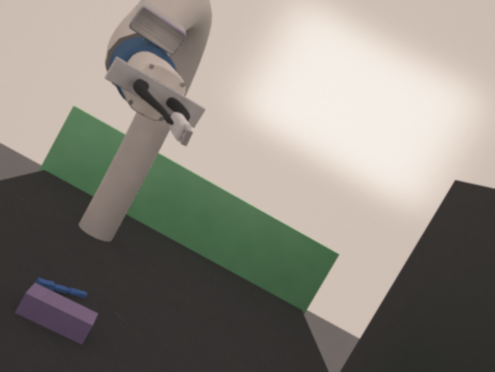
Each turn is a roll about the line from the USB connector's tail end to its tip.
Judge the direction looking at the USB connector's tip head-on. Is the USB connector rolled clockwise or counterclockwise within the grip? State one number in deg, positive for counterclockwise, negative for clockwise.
7
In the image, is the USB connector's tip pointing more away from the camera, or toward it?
toward
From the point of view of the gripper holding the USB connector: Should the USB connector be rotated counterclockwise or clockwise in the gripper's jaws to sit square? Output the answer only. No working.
counterclockwise
